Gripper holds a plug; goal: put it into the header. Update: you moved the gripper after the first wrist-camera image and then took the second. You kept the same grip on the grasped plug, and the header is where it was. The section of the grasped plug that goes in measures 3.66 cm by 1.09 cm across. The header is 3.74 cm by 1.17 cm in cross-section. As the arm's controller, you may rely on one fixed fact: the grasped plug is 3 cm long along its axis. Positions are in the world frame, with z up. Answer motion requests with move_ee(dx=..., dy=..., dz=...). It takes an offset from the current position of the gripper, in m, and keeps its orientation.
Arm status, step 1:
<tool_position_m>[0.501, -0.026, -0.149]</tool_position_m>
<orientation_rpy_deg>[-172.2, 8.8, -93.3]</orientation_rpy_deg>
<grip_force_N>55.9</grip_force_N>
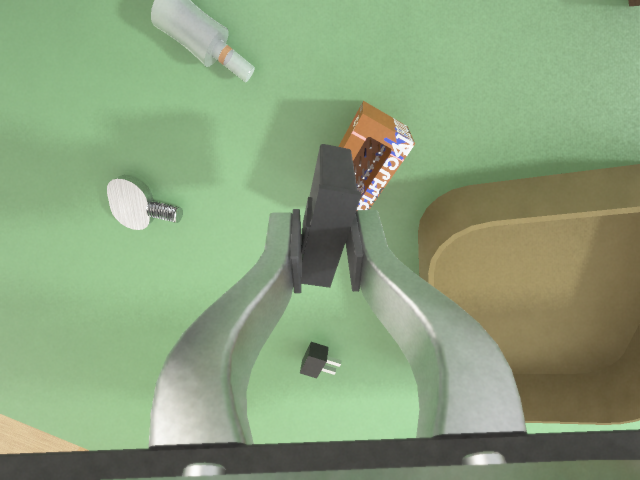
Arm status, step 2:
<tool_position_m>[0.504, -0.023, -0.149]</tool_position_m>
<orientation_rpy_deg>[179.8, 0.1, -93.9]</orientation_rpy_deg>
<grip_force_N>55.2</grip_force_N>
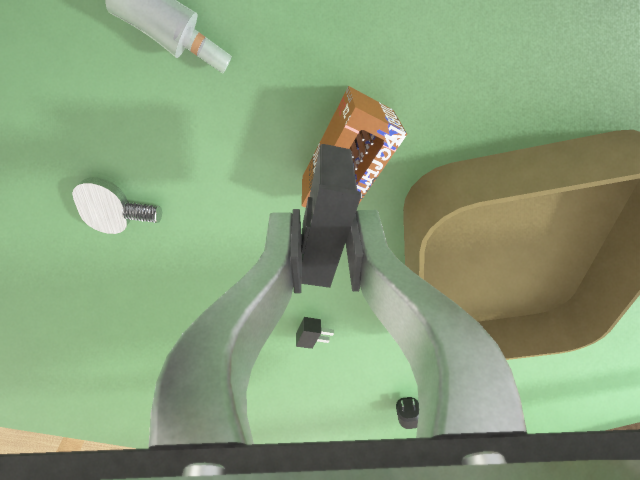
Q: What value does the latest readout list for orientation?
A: [179.8, 0.1, -93.9]

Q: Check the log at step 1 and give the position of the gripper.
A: [0.501, -0.026, -0.149]

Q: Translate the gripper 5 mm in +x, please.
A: move_ee(dx=0.005, dy=0.000, dz=0.000)

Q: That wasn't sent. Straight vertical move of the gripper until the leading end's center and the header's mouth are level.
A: move_ee(dx=0.000, dy=0.000, dz=-0.019)
